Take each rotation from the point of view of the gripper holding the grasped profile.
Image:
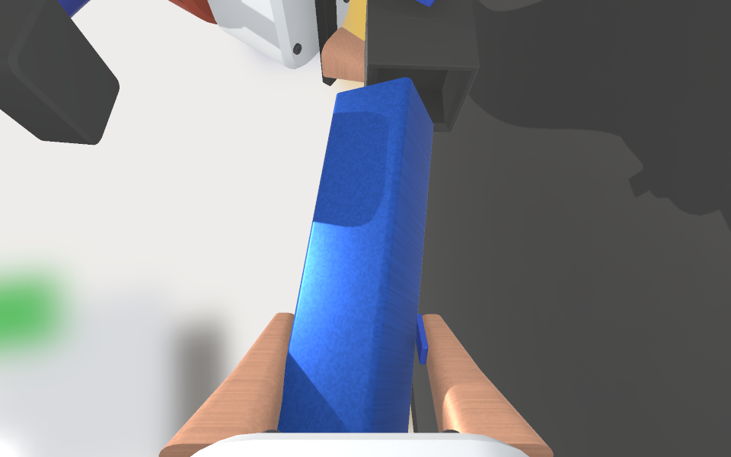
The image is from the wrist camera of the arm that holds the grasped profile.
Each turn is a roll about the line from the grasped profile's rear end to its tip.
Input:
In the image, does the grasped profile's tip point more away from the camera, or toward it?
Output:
Away
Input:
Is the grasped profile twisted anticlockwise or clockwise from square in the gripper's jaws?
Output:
Anticlockwise
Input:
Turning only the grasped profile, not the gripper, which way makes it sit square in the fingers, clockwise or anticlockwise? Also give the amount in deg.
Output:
Clockwise, 28°
